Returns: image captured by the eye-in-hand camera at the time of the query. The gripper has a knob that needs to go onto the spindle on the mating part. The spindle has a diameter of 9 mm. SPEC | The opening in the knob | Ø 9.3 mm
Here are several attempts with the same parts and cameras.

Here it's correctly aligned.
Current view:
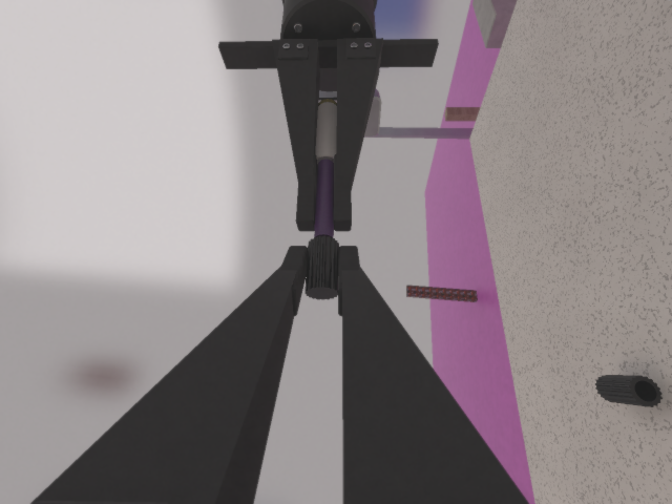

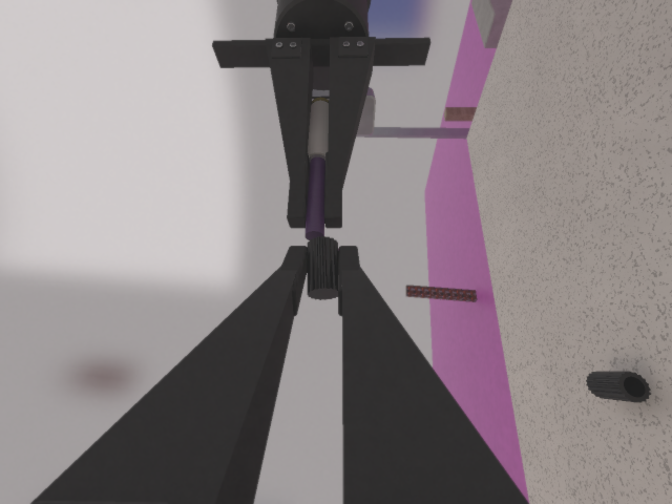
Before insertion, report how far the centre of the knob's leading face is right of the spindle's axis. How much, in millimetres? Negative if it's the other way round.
3.8

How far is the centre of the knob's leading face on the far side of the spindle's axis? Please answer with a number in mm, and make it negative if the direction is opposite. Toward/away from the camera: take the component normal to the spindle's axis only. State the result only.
-0.7

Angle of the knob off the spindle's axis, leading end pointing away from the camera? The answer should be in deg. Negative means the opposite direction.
-2
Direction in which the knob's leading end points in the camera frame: [-0.05, -0.88, 0.47]
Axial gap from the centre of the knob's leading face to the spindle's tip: 4.4 mm

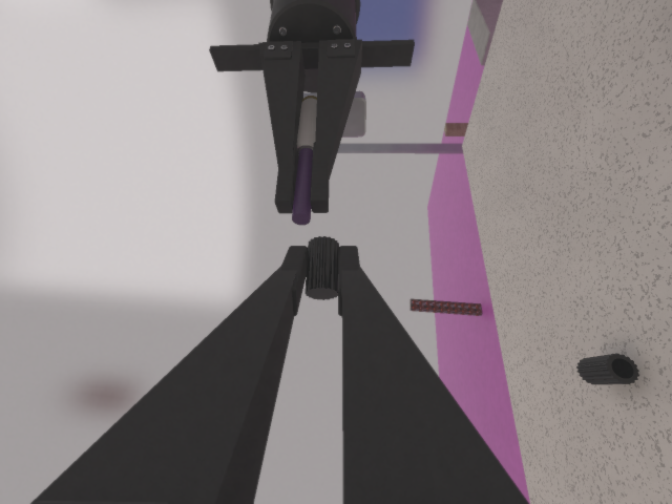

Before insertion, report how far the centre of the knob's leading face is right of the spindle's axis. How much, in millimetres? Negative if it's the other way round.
11.1

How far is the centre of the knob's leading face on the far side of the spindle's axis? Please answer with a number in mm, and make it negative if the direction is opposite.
-1.2

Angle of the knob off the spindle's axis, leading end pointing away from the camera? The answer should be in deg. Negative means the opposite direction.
-4
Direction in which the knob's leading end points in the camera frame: [0.01, -0.87, 0.49]
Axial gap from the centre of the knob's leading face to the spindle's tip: 14.3 mm

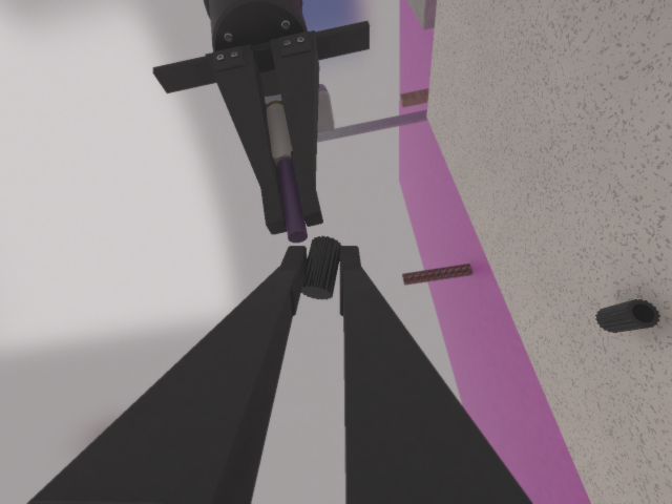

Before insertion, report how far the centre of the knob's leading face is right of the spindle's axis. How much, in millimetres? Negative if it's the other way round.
12.1

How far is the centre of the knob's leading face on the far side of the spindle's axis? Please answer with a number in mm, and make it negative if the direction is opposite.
3.3

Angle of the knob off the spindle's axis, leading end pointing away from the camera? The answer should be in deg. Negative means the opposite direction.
-1
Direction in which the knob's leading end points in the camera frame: [0.17, -0.86, 0.49]
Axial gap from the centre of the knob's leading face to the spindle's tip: 4.5 mm

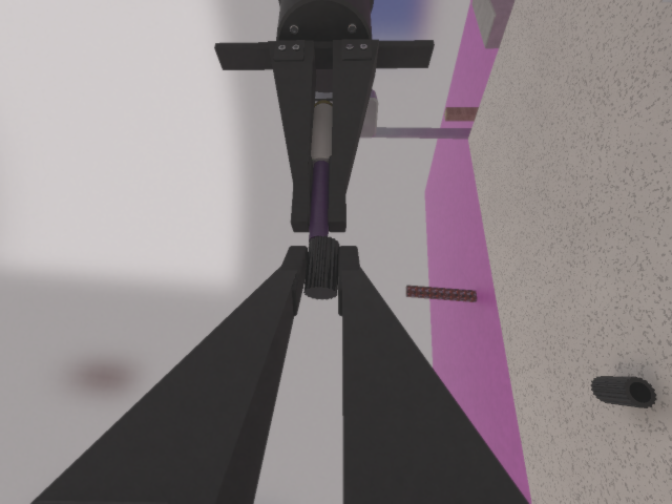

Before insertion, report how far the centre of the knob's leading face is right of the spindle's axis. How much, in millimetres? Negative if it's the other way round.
2.7

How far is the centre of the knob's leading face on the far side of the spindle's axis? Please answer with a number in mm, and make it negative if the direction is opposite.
-0.6
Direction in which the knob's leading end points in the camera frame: [0.04, -0.86, 0.50]
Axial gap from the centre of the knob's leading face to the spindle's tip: 1.9 mm

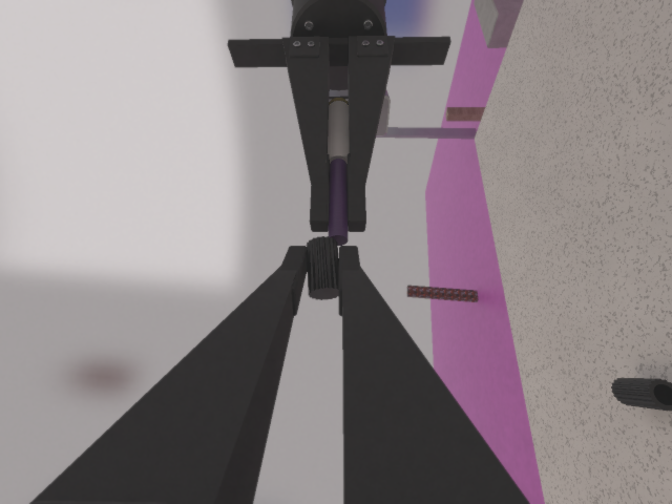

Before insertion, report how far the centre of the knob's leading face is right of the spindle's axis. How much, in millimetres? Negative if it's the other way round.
-7.2

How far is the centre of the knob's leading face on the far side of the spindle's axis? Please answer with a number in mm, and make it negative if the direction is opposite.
2.1

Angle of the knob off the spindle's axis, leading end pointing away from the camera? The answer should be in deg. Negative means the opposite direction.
-2
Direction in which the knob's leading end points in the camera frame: [-0.08, -0.88, 0.48]
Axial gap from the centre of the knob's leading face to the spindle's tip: 0.8 mm
